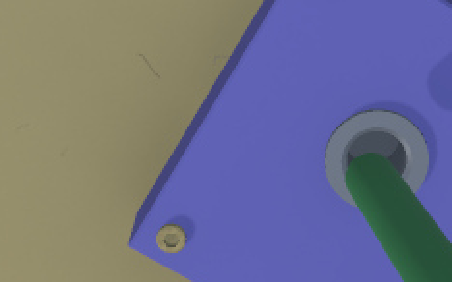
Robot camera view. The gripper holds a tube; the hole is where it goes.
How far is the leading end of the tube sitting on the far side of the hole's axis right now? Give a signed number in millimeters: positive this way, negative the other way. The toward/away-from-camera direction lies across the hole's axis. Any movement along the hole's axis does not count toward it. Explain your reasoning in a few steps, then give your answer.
Leading end at (370, 177), hole at (376, 161)
Gap along the axis ≈ 8.7 mm
Pushed straight in, it lands at (366, 160)
Its miss has a component of 3.3 px towards the camera
Scale that way ≈ 5.79 px/mm
Offset = 3.3 / 5.79 = 0.6 mm
=> -0.6
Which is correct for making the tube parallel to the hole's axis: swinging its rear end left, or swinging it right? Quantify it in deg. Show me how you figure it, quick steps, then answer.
Leading end at (370, 177)
30 mm back along its center line: (411, 238)
If it were straight, that would be at (382, 247)
The difference has a component of 29.9 px right
At about 7.19 px/mm, that's 29.9 / 7.19 = 4.2 mm
Its rear end leans asin(4.2 / 30) = 8° that way, so its leading end points left
=> Left, 8 degrees
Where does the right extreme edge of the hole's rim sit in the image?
(406, 155)
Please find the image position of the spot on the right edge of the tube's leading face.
(394, 171)
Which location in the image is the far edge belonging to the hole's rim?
(382, 189)
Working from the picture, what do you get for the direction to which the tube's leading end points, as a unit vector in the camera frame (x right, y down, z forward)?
[-0.15, -0.39, 0.91]
